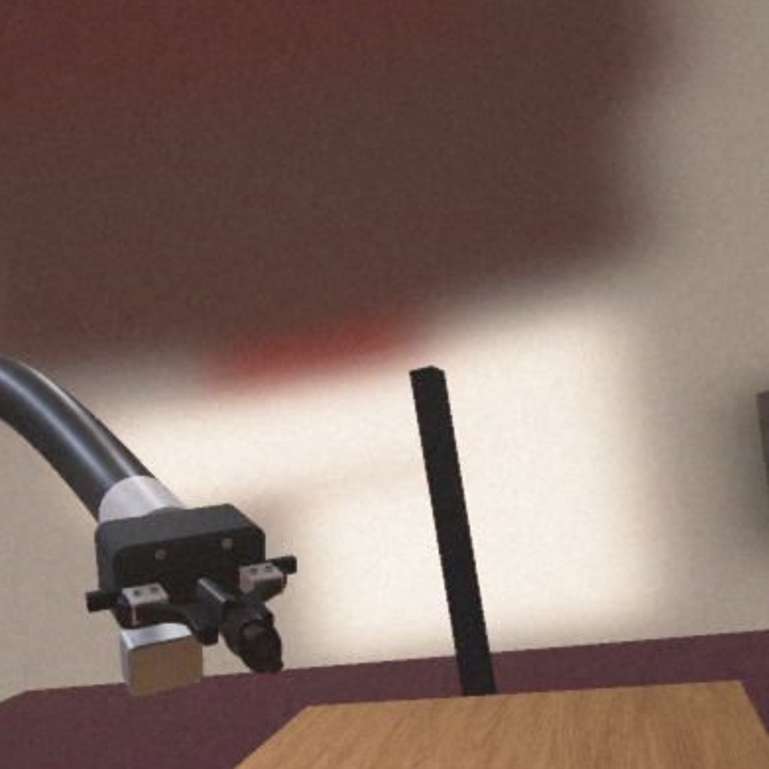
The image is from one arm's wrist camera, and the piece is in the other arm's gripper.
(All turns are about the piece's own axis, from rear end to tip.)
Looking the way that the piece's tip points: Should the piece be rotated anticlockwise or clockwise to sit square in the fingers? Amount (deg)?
Anticlockwise, 27 degrees
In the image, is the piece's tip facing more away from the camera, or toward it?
Toward
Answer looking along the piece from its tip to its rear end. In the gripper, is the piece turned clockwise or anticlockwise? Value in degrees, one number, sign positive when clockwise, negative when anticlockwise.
-27
